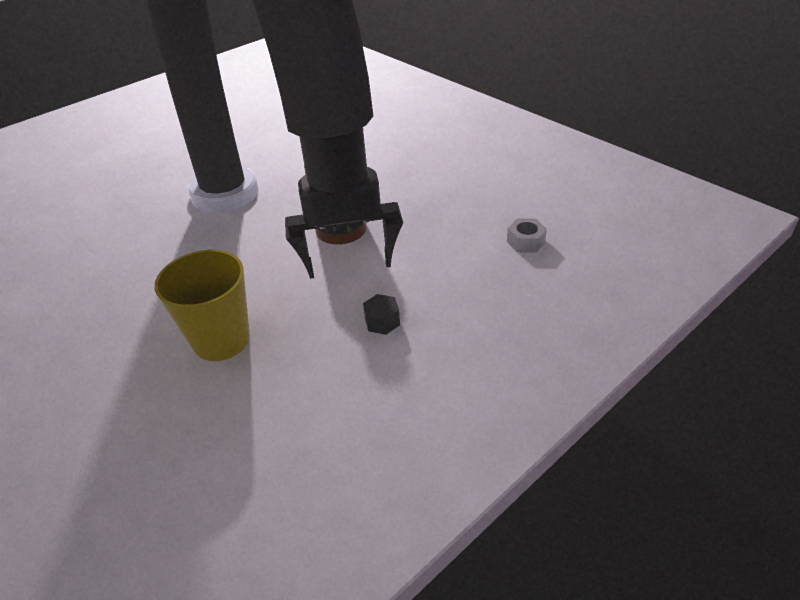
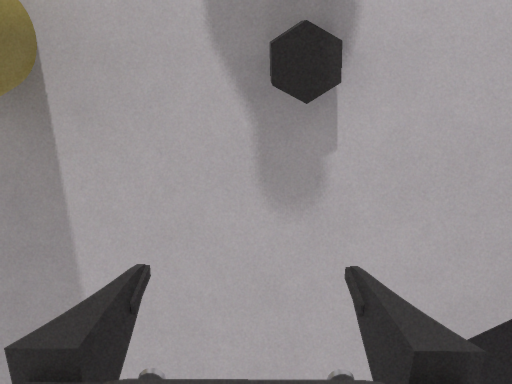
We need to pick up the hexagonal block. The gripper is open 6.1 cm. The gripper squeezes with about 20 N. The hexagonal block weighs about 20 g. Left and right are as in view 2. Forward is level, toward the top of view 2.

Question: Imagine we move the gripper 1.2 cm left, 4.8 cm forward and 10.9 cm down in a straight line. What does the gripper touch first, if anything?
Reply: The hexagonal block
